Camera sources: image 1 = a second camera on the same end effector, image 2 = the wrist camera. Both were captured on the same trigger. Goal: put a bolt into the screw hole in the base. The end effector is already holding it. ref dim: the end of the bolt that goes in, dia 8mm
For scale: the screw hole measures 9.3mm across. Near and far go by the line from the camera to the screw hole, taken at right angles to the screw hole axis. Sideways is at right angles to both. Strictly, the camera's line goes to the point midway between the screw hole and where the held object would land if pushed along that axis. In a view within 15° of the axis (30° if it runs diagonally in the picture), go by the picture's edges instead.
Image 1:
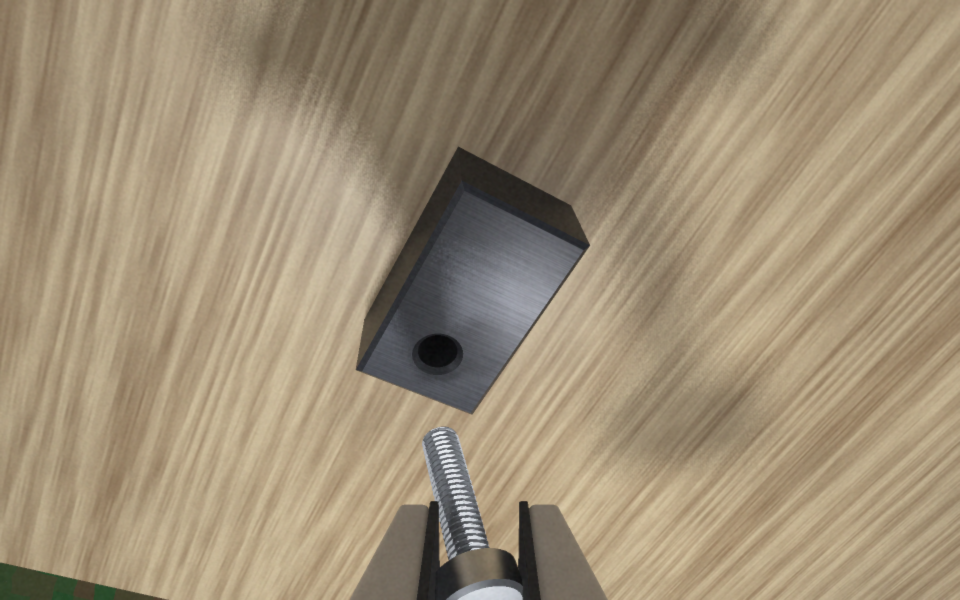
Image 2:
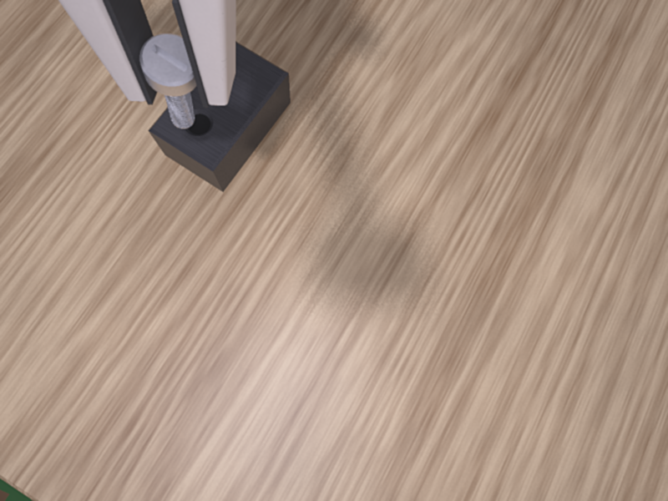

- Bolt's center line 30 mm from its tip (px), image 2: (173,74)
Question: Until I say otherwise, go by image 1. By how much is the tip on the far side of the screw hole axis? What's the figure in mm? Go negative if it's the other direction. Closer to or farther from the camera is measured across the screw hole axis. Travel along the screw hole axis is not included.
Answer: 9
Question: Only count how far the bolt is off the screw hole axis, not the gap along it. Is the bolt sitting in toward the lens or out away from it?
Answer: out
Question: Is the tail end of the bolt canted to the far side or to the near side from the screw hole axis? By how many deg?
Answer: Far side, 5 deg
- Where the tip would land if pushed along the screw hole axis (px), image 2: (195,142)
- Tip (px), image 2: (182,118)
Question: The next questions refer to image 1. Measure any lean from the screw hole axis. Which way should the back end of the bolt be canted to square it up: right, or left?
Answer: It should be canted left.
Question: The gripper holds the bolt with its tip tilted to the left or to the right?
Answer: The tip is tilted to the left.
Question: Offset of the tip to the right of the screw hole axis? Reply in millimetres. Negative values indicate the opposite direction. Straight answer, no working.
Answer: 0
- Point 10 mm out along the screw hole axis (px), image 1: (438,381)
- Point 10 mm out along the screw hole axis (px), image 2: (192,108)
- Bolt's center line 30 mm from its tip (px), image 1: (471,564)
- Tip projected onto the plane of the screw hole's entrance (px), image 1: (439,384)
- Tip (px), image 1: (439,438)
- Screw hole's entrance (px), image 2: (198,122)
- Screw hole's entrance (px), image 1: (437,354)
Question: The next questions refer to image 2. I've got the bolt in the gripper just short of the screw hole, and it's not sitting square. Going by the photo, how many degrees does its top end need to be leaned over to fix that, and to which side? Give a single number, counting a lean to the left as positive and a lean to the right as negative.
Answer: 6°
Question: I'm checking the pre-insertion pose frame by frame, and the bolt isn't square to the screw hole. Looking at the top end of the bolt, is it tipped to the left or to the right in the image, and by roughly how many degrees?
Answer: To the right, about 6°
